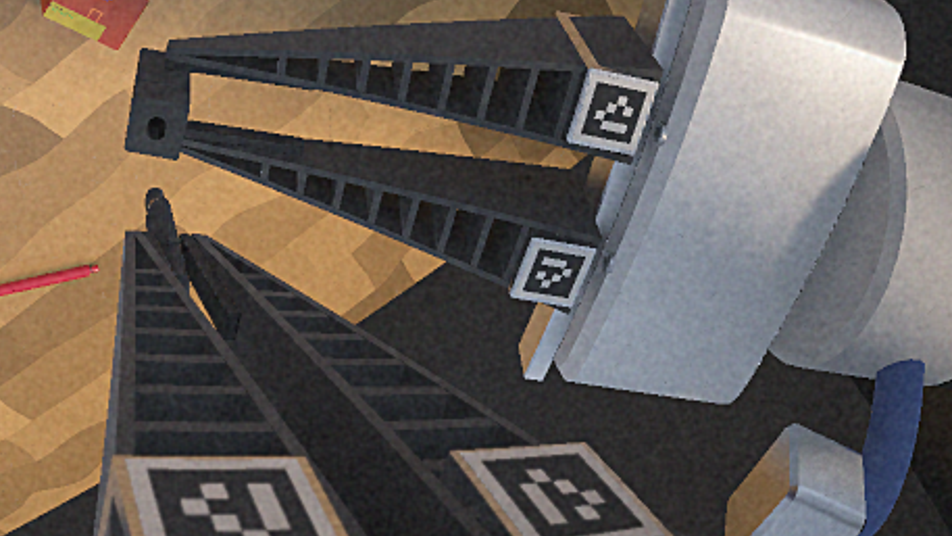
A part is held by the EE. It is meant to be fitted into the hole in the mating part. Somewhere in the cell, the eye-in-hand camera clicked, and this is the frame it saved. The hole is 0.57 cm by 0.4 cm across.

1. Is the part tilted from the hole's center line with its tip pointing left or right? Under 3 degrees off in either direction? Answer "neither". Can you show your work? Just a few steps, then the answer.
Tip at (153, 196)
10 mm back along its center line: (161, 229)
If it were straight, that would be at (150, 227)
The difference has a component of 11.0 px right
At about 5.39 px/mm, that's 11.0 / 5.39 = 2.0 mm
Its back end leans asin(2.0 / 10) = 12° that way, so its tip points left
So: left
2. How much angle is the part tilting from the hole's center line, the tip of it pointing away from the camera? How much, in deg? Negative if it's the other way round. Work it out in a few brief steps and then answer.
Tip at (153, 196)
10 mm back along its center line: (161, 229)
If it were straight, that would be at (150, 227)
The difference has a component of 1.0 px away from the camera
At about 4.35 px/mm, that's 1.0 / 4.35 = 0.2 mm
Its back end leans asin(0.2 / 10) = 1° that way, so its tip points towards the camera
So: -1
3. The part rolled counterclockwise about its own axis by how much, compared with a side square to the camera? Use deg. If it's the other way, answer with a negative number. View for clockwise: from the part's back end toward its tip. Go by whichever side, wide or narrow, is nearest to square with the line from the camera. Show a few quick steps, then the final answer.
Across its tip, its midline runs from (145, 196) to (161, 197)
Square to the camera, that would run from (145, 198) to (161, 195)
So it's rolled about 21° clockwise
So: -21
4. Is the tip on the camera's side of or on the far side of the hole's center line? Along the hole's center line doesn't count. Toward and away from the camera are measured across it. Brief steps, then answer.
Tip at (153, 196), hole at (156, 128)
Gap along the axis ≈ 20.2 mm
Pushed straight in, it lands at (159, 142)
Its miss has a component of 13.3 px away from the camera
Scale that way ≈ 4.07 px/mm
Offset = 13.3 / 4.07 = 3.3 mm
So: far side
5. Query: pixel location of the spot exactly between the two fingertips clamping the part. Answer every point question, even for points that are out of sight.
(164, 243)
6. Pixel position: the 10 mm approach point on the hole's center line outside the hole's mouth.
(153, 154)
